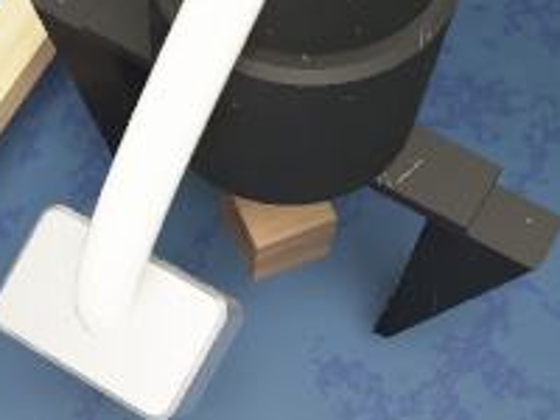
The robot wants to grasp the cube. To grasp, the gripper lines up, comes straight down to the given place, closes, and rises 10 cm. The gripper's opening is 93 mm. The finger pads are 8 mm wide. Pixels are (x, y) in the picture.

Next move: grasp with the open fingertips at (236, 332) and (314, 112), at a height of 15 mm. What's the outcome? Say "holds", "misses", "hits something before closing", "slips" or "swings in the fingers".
holds
